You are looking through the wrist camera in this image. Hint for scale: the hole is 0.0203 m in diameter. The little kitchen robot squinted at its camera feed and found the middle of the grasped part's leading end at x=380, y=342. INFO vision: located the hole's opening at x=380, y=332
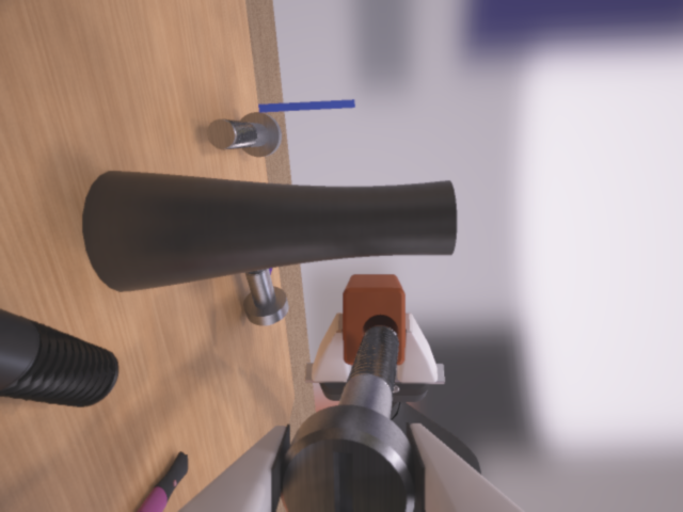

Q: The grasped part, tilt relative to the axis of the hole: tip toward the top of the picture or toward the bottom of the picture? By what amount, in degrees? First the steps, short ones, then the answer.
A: Tip at x=380, y=342
50 mm back along its center line: x=369, y=388
If it were straight, that would be at x=382, y=376
The difference has a component of 12.9 px toward the bottom of the picture
At about 2.39 px/mm, that's 12.9 / 2.39 = 5.4 mm
Its tail end leans asin(5.4 / 50) = 6° that way, so its tip points toward the top of the picture
Final answer: up, 6°

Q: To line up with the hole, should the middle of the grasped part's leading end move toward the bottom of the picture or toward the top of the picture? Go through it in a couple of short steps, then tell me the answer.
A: Tip at x=380, y=342, hole at x=380, y=332
Gap along the axis ≈ 11.0 mm
Pushed straight in, it lands at x=380, y=336
Its miss has a component of 4.5 px toward the bottom of the picture
Scale that way ≈ 1.78 px/mm
Offset = 4.5 / 1.78 = 2.5 mm
Final answer: up

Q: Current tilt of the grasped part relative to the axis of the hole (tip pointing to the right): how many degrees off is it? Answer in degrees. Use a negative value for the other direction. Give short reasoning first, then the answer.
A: Tip at x=380, y=342
50 mm back along its center line: x=369, y=388
If it were straight, that would be at x=382, y=376
The difference has a component of 12.9 px to the left
At about 2.45 px/mm, that's 12.9 / 2.45 = 5.3 mm
Its tail end leans asin(5.3 / 50) = 6° that way, so its tip points to the right
Final answer: +6
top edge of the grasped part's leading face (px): x=380, y=326
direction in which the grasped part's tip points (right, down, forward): [0.15, -0.18, 0.97]
